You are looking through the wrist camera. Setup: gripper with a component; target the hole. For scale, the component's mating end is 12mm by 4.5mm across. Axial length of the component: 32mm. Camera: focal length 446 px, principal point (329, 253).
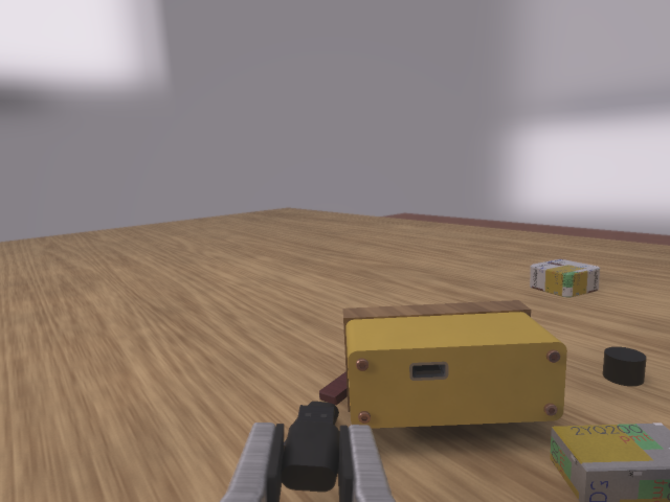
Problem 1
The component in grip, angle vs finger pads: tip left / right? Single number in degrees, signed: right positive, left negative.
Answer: 4
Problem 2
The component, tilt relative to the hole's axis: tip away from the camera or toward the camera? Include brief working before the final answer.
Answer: If it were straight, the component would be seen about 31° from end-on
It's seen about 34° from end-on
Its rear end leans 34 - 31 = 3° away from the camera, so its tip points toward the camera
=> toward
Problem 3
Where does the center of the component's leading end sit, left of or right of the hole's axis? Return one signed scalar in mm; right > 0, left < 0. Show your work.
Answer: Tip at (317, 411), hole at (428, 371)
Gap along the axis ≈ 21.3 mm
Pushed straight in, it lands at (319, 381)
Its miss has a component of 109.8 px left
Scale that way ≈ 2.55 px/mm
Offset = 109.8 / 2.55 = 43.1 mm
=> -43.1
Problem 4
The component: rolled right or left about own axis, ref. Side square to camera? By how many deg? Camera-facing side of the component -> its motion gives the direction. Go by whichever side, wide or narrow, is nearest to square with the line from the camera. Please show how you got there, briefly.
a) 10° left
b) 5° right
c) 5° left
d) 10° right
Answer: Across its tip, its midline runs from (299, 410) to (334, 412)
Square to the camera, that would run from (299, 408) to (334, 413)
So it's rolled about 5° left
=> c
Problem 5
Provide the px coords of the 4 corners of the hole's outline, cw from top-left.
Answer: (412, 365), (445, 364), (445, 376), (412, 378)
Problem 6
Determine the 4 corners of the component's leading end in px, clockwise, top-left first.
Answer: (300, 404), (334, 406), (334, 418), (299, 415)
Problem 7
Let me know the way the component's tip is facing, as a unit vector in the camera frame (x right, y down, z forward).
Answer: [0.05, -0.24, 0.97]
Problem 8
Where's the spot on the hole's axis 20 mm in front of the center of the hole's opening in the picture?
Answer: (440, 397)
